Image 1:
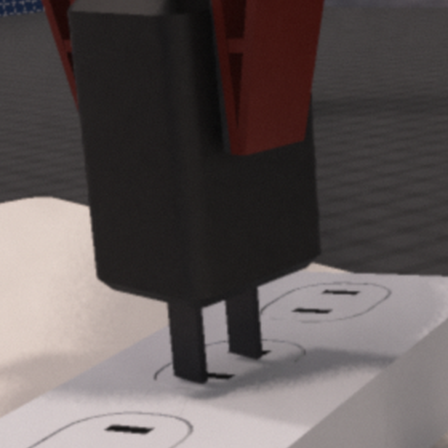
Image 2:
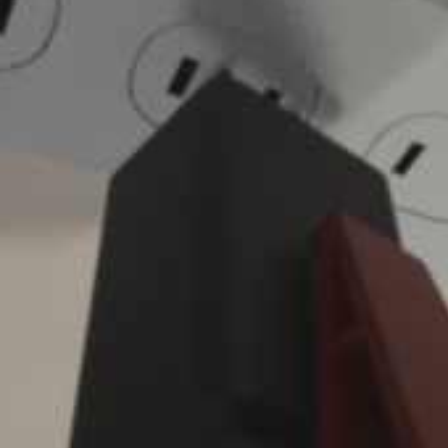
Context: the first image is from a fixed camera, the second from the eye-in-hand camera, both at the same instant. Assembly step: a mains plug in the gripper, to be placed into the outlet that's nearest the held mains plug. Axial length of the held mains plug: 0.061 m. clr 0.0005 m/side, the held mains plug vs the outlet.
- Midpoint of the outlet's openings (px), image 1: (230, 363)
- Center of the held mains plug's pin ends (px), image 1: (219, 367)
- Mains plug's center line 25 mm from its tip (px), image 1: (206, 219)
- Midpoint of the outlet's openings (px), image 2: (224, 92)
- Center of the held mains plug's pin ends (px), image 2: (249, 103)
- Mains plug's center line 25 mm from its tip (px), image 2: (254, 228)
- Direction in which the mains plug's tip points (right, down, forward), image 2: [-0.14, -0.64, 0.75]
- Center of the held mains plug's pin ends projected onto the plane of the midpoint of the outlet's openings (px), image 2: (249, 101)
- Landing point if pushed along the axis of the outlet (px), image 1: (219, 370)
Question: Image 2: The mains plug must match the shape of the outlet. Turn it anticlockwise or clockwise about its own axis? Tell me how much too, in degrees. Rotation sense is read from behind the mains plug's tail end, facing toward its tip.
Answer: 16° anticlockwise
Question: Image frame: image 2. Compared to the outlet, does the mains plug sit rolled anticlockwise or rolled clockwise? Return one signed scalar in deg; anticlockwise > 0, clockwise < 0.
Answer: -16
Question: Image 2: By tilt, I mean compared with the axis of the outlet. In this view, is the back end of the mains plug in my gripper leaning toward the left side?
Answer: No
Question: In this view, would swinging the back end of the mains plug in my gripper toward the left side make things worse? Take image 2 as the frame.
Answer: No
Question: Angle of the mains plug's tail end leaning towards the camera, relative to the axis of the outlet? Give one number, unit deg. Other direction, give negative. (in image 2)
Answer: 1
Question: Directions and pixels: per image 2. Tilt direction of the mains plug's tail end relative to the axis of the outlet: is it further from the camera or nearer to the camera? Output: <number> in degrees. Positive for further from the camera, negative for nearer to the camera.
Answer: -1
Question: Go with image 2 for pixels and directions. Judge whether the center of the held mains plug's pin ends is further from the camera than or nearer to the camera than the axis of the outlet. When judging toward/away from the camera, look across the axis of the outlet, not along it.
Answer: Further
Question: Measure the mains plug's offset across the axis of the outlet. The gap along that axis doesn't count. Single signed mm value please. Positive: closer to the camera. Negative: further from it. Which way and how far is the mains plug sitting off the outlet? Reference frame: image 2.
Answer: -1
